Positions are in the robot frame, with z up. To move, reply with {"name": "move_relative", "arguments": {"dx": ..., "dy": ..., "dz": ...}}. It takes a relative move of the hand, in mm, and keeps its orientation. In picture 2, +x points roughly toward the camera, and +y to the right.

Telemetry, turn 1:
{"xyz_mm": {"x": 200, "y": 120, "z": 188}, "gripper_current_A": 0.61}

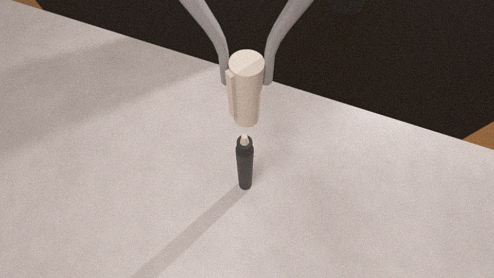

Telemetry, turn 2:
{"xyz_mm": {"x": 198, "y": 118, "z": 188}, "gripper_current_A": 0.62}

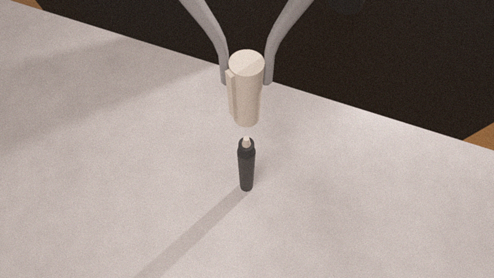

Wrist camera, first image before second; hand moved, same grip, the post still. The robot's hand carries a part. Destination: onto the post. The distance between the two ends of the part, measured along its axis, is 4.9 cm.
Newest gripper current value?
0.62 A
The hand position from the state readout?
{"x": 198, "y": 118, "z": 188}
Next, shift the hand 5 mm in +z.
{"name": "move_relative", "arguments": {"dx": 0, "dy": 0, "dz": 5}}
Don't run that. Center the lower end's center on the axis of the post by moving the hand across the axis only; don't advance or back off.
{"name": "move_relative", "arguments": {"dx": 4, "dy": 0, "dz": 0}}
